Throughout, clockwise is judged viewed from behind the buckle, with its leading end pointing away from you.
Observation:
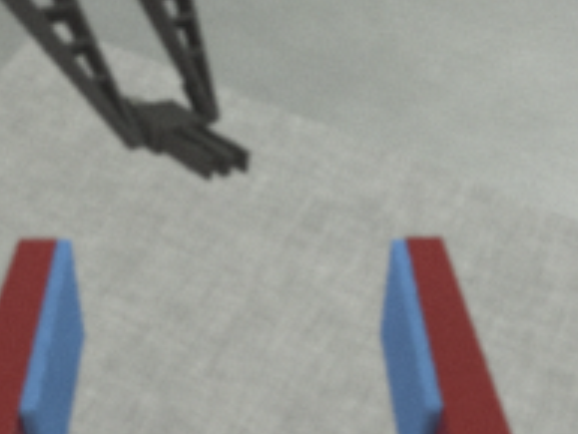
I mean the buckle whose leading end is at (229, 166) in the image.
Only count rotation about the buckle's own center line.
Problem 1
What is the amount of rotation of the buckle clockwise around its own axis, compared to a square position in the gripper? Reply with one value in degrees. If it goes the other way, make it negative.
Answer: -9
